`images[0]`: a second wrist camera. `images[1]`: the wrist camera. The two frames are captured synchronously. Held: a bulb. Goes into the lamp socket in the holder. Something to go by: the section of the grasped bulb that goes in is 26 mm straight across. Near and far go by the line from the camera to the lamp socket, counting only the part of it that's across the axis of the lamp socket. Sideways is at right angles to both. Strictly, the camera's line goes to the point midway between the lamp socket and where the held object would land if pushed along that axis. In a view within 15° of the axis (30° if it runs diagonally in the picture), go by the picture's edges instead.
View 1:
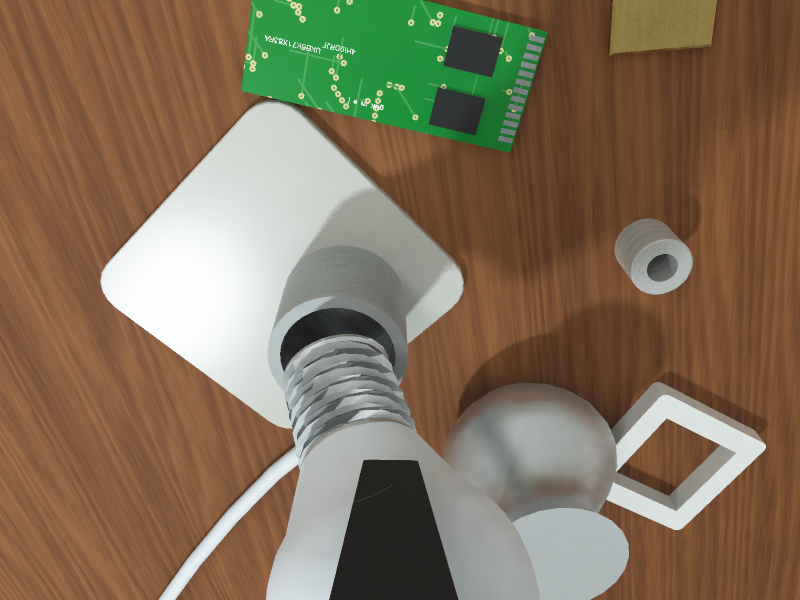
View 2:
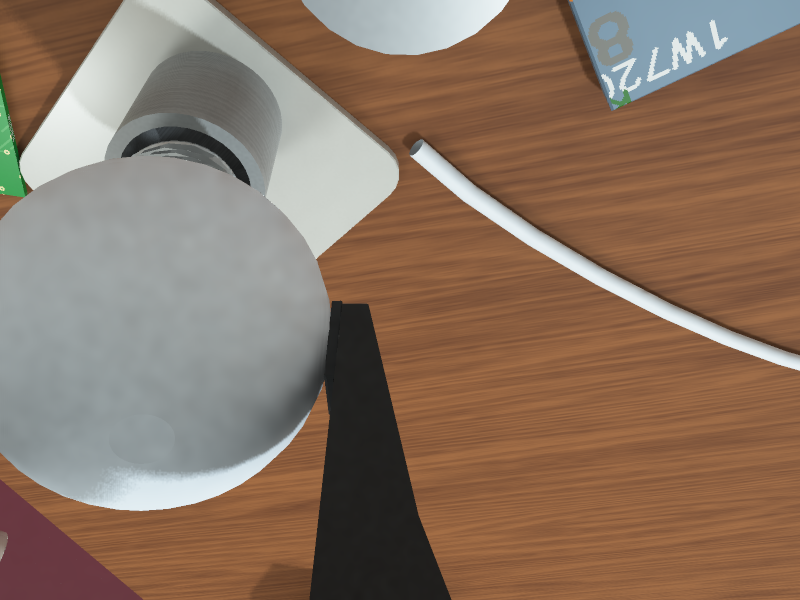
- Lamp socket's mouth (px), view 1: (338, 358)
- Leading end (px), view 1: (336, 370)
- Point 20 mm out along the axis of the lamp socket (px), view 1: (332, 409)
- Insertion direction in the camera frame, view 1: [-0.02, -0.48, 0.88]
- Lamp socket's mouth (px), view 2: (186, 184)
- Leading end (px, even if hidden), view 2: (180, 199)
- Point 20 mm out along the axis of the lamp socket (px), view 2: (162, 243)
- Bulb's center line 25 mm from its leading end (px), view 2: (173, 245)
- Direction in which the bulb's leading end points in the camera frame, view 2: [-0.23, -0.46, 0.86]
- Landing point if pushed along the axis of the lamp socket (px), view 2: (186, 184)
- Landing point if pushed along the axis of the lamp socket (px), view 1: (337, 358)
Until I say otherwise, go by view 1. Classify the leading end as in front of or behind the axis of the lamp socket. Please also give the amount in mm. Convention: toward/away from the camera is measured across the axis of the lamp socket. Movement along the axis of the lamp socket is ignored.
0 mm
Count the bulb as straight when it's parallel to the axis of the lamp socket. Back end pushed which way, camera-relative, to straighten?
Toward the camera.
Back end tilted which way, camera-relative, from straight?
Away from the camera.
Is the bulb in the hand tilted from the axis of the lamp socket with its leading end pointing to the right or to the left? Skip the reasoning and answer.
Left
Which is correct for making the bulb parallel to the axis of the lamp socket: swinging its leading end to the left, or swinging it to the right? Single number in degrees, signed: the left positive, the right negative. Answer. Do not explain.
-17
